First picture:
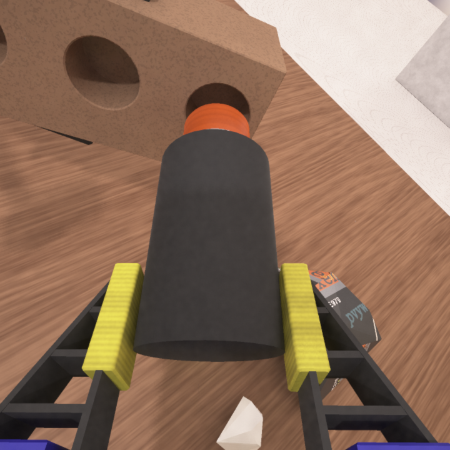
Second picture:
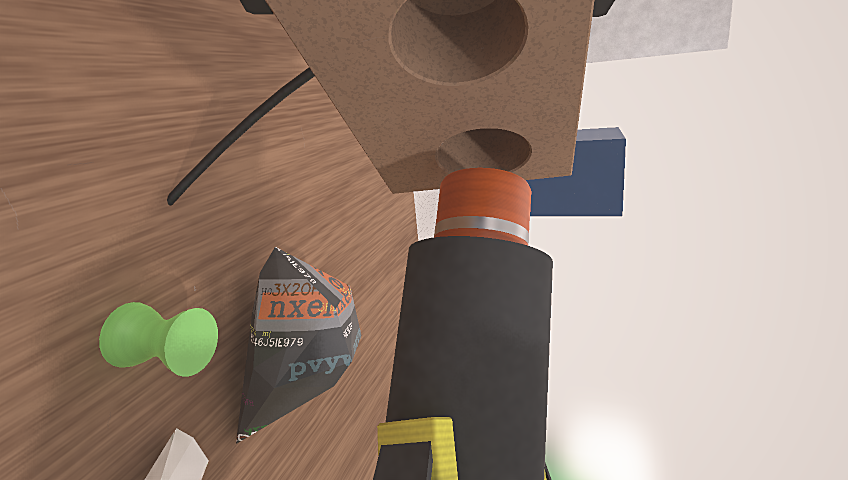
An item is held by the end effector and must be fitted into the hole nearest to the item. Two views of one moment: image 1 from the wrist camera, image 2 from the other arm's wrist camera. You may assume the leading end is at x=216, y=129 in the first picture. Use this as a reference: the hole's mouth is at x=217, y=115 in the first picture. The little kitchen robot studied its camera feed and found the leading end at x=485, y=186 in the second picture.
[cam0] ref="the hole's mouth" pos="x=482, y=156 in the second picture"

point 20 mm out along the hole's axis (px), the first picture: x=216, y=145
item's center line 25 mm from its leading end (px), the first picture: x=215, y=178
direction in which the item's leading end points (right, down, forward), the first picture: [0.01, -0.86, 0.50]
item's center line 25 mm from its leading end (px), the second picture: x=477, y=271
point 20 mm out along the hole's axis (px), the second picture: x=485, y=218
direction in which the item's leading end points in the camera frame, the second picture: [0.12, -0.95, 0.29]
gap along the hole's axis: 1.0 cm
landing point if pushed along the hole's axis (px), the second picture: x=483, y=155
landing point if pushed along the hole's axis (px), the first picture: x=217, y=115
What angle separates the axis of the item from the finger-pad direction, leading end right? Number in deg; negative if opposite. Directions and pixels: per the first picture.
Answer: 0.2
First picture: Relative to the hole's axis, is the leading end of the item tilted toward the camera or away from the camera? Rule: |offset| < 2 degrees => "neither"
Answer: toward
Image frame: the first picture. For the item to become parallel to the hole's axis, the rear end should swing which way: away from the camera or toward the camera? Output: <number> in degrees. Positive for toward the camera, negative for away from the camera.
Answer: 8.0
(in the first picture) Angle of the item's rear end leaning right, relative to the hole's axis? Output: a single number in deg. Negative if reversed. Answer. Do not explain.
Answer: 0.8
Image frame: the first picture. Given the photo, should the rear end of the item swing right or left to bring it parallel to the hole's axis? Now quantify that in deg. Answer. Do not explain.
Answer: 0.8 degrees left
